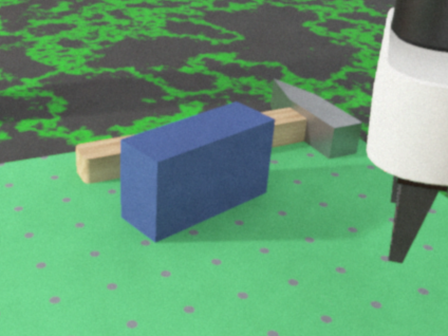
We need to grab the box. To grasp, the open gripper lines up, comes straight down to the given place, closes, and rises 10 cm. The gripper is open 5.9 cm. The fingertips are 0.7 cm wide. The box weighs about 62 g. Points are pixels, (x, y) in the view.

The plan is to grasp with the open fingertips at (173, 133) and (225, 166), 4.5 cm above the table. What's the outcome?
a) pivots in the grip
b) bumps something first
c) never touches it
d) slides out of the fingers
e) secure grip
e
